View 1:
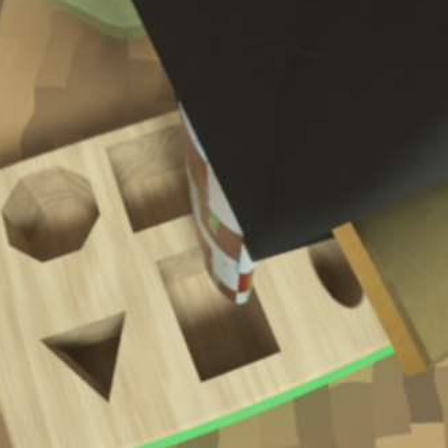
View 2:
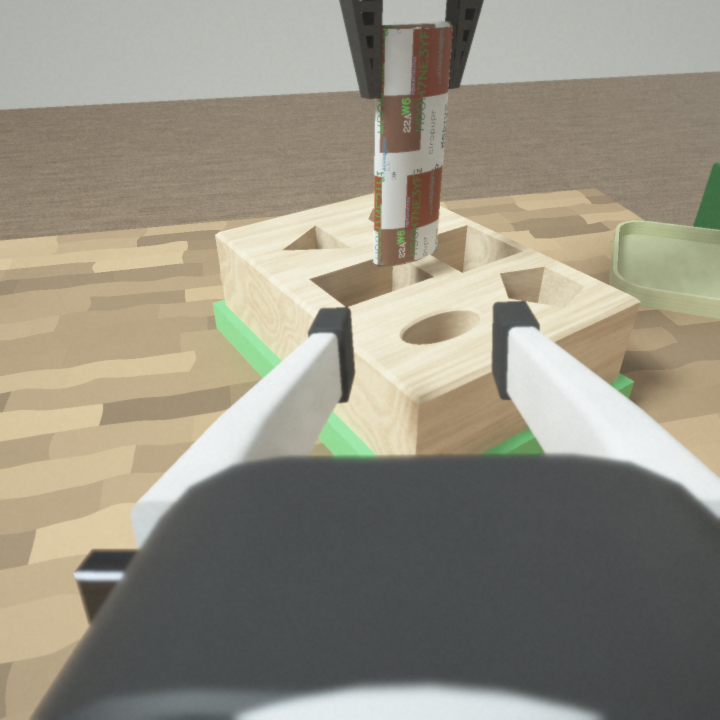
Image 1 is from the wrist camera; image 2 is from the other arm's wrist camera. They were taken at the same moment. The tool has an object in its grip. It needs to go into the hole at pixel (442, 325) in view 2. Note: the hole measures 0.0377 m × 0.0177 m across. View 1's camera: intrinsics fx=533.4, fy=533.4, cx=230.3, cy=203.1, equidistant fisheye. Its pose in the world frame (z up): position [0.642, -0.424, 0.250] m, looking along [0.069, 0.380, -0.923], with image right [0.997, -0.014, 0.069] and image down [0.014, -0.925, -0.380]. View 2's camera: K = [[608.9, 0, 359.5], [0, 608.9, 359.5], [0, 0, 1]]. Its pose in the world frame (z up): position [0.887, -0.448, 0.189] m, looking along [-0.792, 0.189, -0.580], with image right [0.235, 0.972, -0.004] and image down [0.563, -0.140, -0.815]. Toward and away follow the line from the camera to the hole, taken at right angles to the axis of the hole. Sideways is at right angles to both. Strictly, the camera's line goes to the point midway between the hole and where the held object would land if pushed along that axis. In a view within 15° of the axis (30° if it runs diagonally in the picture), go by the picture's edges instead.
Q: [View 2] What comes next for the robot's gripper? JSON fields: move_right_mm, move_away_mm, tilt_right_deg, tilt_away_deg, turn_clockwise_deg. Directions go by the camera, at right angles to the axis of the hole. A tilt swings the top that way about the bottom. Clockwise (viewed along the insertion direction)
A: {"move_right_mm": 16.9, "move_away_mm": -39.9, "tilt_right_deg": 0, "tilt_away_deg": -3, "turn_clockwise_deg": 2}
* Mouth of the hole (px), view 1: (335, 261)
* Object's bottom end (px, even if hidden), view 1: (223, 259)
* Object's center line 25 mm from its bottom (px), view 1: (223, 235)
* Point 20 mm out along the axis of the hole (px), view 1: (350, 244)
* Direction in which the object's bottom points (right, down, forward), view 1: [-0.01, 0.40, 0.92]
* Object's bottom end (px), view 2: (405, 256)
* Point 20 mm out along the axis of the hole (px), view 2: (445, 280)
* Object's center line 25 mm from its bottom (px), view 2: (408, 201)
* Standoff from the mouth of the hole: 9.5 mm
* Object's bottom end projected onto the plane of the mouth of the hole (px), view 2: (404, 276)
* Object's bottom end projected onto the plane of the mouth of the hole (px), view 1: (222, 266)
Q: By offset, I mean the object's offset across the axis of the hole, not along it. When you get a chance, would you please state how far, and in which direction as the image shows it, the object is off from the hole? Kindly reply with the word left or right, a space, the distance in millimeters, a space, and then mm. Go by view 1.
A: left 36.1 mm
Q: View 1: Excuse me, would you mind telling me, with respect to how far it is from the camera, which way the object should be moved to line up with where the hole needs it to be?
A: Farther from the camera
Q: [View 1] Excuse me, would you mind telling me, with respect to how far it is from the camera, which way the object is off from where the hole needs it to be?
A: Too near the camera
